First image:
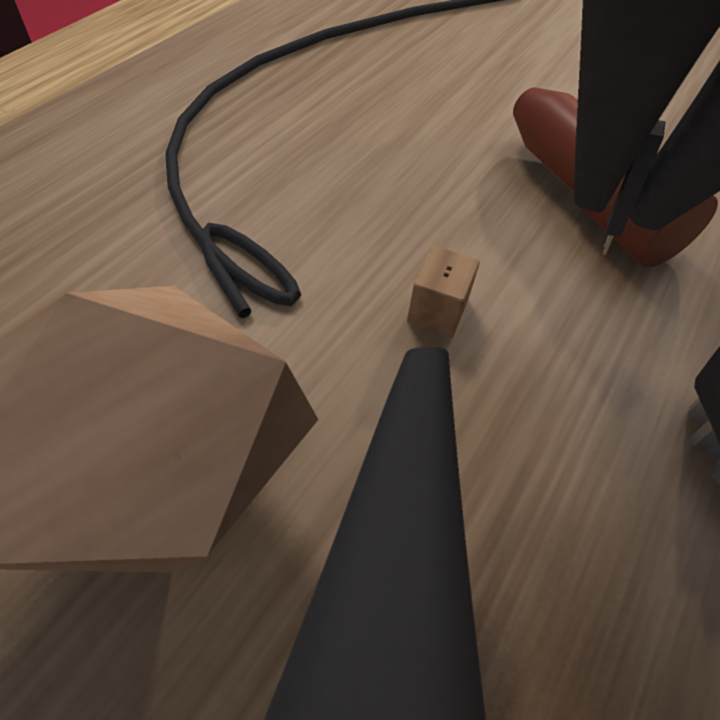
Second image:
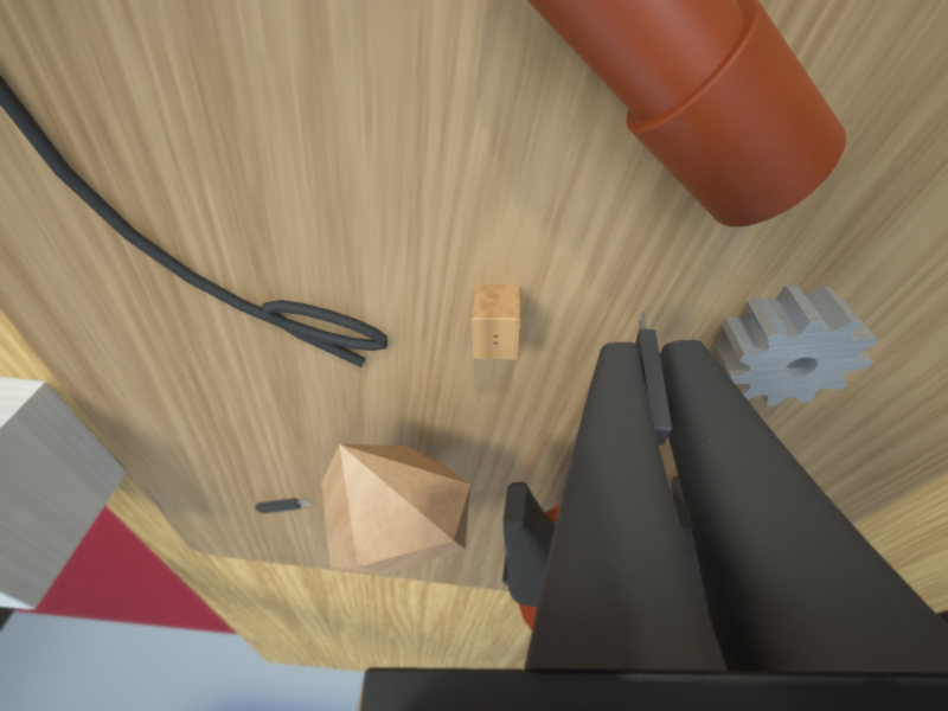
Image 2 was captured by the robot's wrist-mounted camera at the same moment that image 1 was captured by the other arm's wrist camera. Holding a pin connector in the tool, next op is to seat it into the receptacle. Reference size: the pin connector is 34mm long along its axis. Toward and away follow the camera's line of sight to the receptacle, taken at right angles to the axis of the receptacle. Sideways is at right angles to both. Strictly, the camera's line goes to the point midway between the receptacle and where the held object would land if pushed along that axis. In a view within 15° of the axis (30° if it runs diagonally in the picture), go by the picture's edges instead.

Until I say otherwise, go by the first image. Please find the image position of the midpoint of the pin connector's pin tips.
(604, 249)

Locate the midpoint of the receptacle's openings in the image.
(447, 271)

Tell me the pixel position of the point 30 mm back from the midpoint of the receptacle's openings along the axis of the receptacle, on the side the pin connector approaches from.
(472, 173)

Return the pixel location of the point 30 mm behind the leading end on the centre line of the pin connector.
(649, 143)

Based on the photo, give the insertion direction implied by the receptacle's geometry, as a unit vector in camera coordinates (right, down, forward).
[-0.05, 0.58, 0.81]

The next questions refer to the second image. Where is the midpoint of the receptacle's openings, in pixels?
(496, 340)

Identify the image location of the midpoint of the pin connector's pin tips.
(641, 317)

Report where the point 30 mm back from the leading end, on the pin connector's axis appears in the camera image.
(655, 421)

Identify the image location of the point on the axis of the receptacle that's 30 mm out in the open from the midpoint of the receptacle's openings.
(492, 428)

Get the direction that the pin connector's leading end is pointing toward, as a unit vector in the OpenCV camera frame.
[0.15, -0.73, 0.66]

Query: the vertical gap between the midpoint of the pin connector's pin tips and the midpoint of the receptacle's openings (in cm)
0.8 cm

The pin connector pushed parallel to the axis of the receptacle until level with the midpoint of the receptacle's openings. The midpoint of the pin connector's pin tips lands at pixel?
(635, 296)

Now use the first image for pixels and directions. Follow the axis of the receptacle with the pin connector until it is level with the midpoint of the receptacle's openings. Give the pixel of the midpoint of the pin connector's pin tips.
(592, 272)

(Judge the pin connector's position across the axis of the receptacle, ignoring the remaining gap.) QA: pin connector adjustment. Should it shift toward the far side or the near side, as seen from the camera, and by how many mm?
Near side, 17 mm

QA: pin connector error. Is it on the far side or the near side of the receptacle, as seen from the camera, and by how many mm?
Far side, 17 mm

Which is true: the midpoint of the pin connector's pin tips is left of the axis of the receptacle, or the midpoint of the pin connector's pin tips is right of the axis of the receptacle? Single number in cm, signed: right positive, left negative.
3.4

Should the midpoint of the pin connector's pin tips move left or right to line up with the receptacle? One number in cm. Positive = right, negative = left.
-3.4

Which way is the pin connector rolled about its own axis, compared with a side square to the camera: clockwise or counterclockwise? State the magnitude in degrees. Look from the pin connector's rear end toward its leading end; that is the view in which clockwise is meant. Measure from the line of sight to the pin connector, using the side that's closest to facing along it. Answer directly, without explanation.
Counterclockwise, 8 degrees

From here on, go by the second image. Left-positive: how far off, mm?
-37 mm

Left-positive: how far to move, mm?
37 mm
